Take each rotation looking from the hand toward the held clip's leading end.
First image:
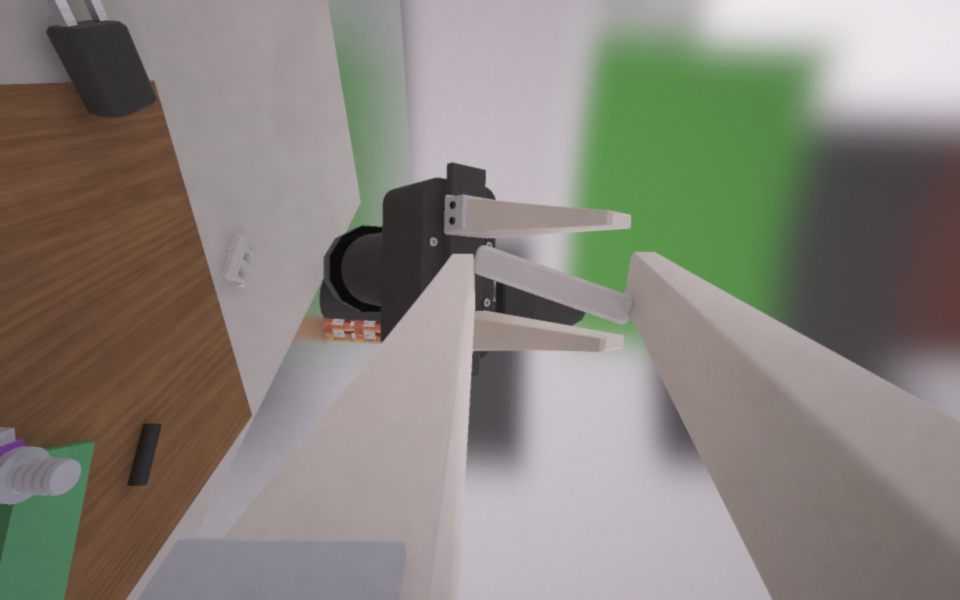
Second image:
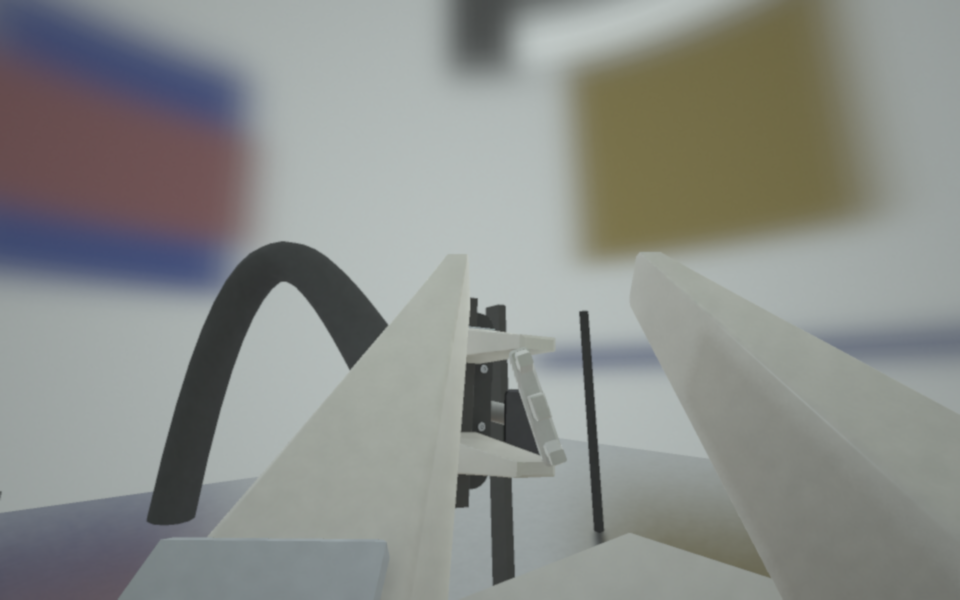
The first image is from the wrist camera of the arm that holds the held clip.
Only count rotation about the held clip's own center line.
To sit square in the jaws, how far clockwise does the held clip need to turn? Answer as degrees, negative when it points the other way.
-20
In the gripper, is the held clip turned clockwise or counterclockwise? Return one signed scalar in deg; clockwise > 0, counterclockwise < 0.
20
